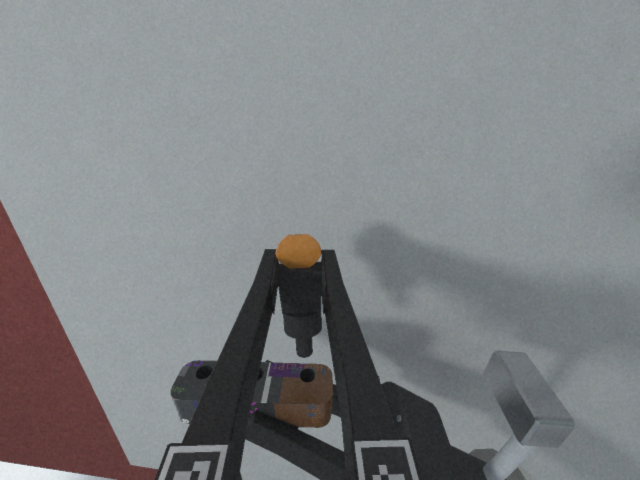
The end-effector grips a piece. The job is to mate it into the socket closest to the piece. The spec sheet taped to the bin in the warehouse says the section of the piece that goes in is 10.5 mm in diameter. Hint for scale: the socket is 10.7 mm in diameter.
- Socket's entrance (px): (307, 375)
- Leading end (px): (304, 352)
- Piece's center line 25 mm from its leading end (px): (302, 317)
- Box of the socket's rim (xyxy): [299, 368, 315, 382]
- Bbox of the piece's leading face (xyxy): [296, 347, 312, 357]
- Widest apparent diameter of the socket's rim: 16 px
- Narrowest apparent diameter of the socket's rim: 14 px
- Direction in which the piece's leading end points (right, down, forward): [0.04, 0.96, 0.26]
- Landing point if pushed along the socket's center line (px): (304, 375)
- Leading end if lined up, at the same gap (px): (307, 352)

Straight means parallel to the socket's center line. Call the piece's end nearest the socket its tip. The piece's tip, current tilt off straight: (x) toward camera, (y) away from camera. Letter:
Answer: x

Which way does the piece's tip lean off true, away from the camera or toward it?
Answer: Toward

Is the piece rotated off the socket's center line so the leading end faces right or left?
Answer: Right

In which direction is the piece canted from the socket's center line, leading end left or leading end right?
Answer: Right

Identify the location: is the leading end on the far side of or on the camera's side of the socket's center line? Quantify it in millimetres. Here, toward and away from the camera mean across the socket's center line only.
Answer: 0.1 mm to the camera's side
